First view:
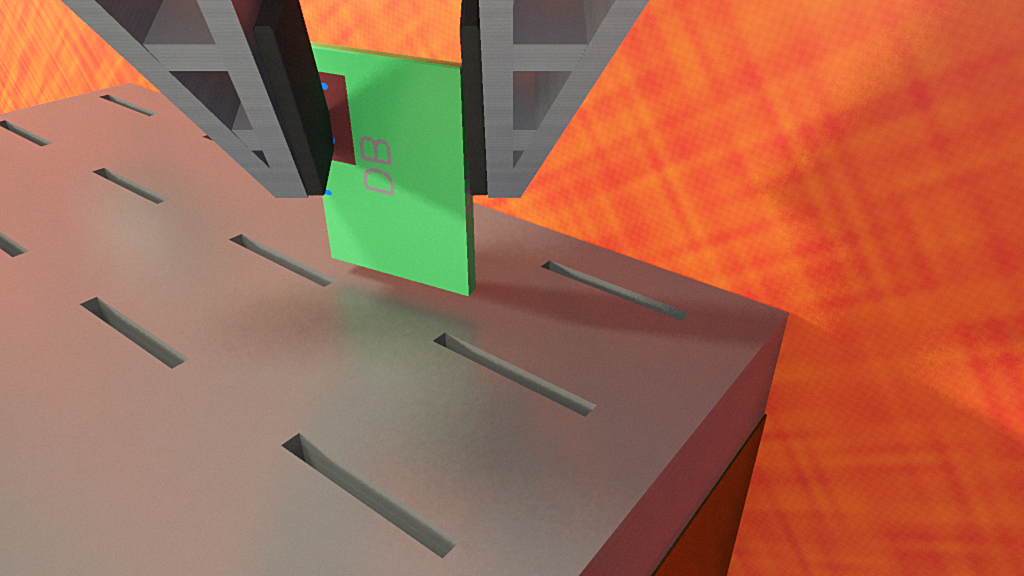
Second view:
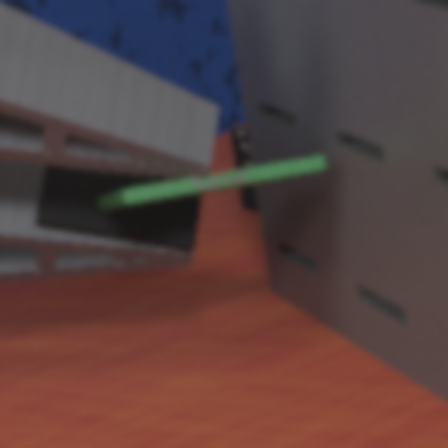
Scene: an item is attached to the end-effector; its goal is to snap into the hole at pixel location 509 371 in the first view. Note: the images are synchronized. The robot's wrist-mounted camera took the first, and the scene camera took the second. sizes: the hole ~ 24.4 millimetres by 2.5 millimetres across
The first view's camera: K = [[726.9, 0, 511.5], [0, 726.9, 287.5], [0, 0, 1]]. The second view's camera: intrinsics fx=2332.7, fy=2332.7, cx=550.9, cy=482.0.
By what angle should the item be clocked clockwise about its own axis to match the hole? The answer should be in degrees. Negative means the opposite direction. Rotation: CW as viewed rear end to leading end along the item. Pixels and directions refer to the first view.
11

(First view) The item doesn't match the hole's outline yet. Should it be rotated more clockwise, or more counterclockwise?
It should be rotated more clockwise.

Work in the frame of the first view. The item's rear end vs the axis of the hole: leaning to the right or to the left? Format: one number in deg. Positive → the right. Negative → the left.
0

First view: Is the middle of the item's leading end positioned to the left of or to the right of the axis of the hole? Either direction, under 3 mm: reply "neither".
Left

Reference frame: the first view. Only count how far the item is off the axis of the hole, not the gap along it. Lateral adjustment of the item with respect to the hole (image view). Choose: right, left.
Right

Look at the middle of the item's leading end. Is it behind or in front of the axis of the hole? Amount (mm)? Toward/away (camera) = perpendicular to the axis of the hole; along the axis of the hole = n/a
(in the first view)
20.8 mm behind

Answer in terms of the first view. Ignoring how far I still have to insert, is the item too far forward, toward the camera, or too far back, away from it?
It's too far back.

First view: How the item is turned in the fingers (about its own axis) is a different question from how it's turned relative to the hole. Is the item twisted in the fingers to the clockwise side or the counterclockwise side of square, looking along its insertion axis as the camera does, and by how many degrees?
the clockwise side, 27 degrees

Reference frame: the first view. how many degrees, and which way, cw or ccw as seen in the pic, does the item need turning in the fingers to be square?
27° ccw

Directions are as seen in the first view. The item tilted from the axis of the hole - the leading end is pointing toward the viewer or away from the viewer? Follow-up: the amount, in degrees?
0°
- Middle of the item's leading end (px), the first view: (401, 273)
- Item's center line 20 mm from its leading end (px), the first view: (389, 145)
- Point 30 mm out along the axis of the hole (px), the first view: (509, 147)
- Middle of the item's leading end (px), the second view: (306, 167)
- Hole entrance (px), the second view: (277, 115)
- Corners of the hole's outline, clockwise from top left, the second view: (257, 101), (295, 115), (298, 130), (259, 115)
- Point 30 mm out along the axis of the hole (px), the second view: (104, 144)
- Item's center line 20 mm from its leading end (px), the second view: (185, 188)
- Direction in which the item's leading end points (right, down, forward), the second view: [0.92, -0.21, 0.33]
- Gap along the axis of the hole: 2.8 mm
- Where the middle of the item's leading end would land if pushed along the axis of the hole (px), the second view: (322, 164)
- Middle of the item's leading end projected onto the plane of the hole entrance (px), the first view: (403, 289)

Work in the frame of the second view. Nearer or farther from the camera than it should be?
nearer
